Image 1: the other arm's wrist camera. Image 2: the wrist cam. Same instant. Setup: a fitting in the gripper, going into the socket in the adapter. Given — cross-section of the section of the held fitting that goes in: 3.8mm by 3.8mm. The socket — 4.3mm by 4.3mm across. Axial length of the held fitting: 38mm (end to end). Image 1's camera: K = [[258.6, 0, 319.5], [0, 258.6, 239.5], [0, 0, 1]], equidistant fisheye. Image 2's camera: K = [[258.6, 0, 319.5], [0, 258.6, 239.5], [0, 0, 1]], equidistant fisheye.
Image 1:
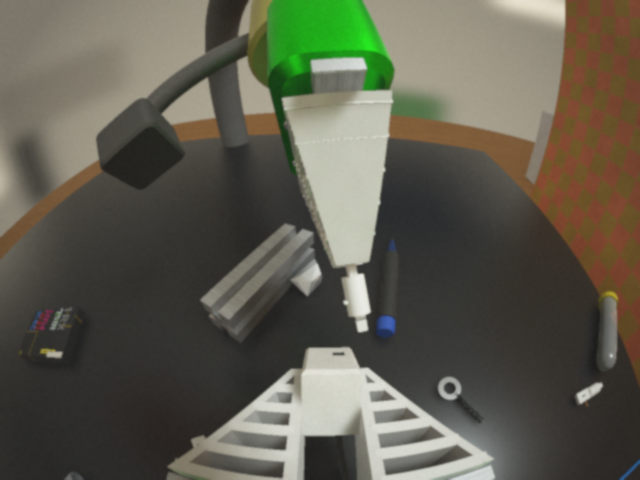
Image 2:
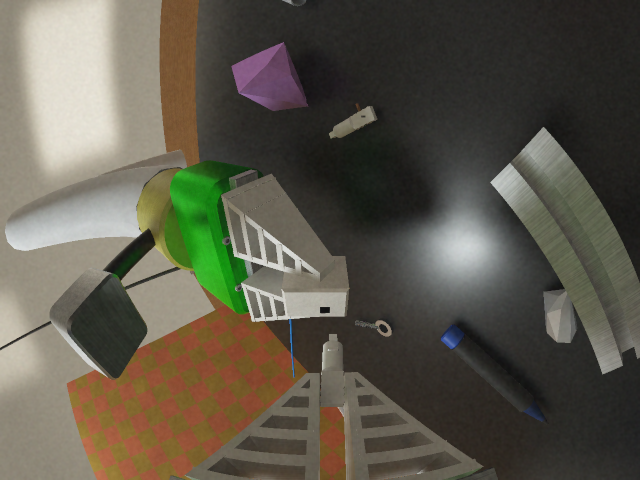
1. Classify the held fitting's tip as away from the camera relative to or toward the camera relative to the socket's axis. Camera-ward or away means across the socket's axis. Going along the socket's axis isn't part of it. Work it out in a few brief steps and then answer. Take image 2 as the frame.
Image 2: tip at (333, 336), socket at (325, 310)
Image 1: tip at (362, 330), socket at (338, 353)
Let g be the gap along the axis, d the offset away from image 2's camera, and s the offset to the right in image 2
s ≈ 3.3 mm
In image 2 it looks 12.8 mm out along the axis: 0.75 g + 0.66 d - 0.01 s = 12.8
In image 1 it looks 9.4 mm across the axis (right is positive): 0.99 d - 0.11 s = 9.4
Solving: g = 8.4 mm, d = 9.9 mm
So: Away
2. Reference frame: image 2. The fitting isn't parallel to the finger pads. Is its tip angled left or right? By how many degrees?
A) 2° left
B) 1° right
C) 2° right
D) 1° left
C
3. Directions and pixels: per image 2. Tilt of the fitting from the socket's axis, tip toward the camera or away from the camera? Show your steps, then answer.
Tip at (333, 336)
30 mm back along its center line: (332, 388)
If it were straight, that would be at (335, 394)
The difference has a component of 5.4 px toward the camera
At about 0.95 px/mm, that's 5.4 / 0.95 = 5.7 mm
Its back end leans asin(5.7 / 30) = 11° that way, so its tip points away from the camera
So: Away
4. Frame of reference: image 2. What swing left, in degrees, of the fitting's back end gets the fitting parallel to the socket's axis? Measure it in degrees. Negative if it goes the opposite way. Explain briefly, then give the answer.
Tip at (333, 336)
30 mm back along its center line: (332, 388)
If it were straight, that would be at (335, 394)
The difference has a component of 2.9 px left
At about 2.56 px/mm, that's 2.9 / 2.56 = 1.1 mm
Its back end leans asin(1.1 / 30) = 2° that way, so its tip points right
So: -2
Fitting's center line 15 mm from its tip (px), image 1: (355, 293)
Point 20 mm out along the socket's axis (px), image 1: (338, 303)
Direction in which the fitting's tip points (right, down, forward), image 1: [0.19, 0.98, -0.11]
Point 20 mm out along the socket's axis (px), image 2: (325, 345)
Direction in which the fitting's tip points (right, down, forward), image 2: [0.05, -0.38, 0.92]
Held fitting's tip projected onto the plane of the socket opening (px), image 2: (332, 322)
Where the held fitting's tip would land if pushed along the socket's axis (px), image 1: (362, 350)
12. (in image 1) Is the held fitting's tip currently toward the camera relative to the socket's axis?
No
